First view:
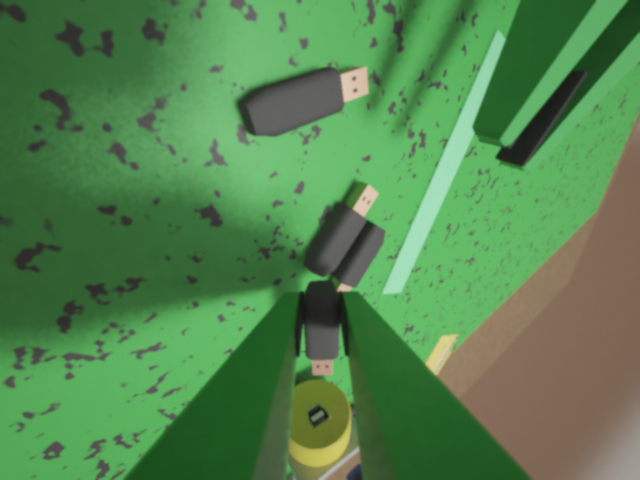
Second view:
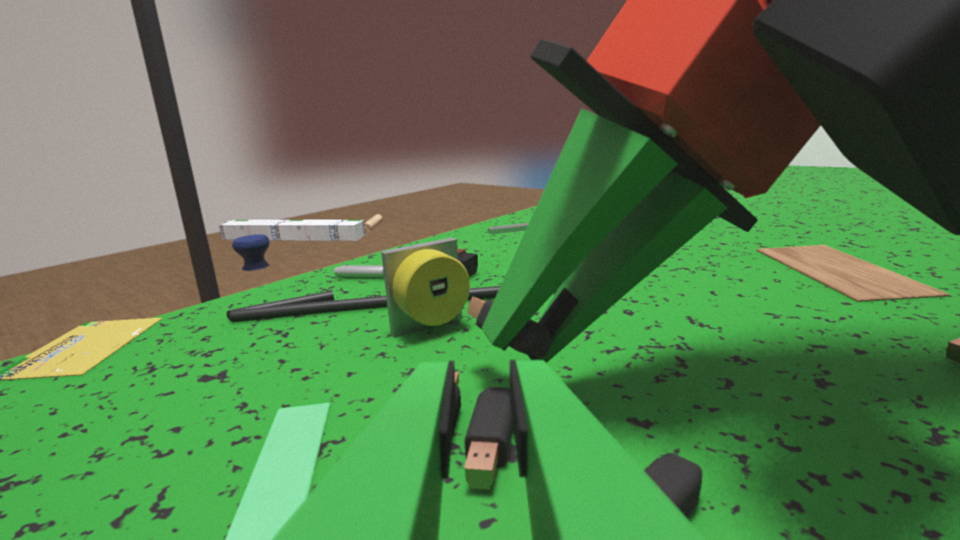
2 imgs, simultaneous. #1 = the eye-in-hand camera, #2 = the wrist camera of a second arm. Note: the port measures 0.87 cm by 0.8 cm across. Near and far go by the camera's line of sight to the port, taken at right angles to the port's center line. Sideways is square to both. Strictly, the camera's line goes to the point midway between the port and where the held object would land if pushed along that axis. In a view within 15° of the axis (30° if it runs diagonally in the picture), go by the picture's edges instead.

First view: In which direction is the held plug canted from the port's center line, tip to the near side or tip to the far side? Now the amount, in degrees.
0°

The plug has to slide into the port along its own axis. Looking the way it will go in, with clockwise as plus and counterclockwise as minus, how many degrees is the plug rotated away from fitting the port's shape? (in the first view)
+33°

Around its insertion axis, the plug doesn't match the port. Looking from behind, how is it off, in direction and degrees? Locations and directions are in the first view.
Clockwise by 33°

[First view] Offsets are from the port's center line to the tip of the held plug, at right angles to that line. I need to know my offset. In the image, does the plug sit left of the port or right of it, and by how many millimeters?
Right of it, 2.8 mm

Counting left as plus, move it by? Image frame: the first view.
2.8 mm

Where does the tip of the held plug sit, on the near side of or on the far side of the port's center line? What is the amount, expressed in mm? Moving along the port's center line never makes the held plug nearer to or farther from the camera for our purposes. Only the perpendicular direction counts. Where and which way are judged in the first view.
0.6 mm to the near side
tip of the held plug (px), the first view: (322, 367)
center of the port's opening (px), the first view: (317, 415)
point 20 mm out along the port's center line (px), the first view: (316, 390)
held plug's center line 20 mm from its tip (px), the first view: (321, 334)
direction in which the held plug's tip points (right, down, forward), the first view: [0.02, 0.86, 0.51]
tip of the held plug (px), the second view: (475, 307)
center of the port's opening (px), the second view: (439, 287)
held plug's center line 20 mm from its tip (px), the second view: (503, 322)
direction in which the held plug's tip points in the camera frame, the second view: [-0.52, -0.23, 0.82]
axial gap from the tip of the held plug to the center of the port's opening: 37.3 mm
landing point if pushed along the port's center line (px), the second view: (435, 284)
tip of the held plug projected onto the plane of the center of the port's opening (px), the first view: (323, 416)

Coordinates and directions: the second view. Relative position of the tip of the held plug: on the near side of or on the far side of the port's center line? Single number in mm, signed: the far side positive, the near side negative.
-2.9

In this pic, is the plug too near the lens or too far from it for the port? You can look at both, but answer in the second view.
Too near
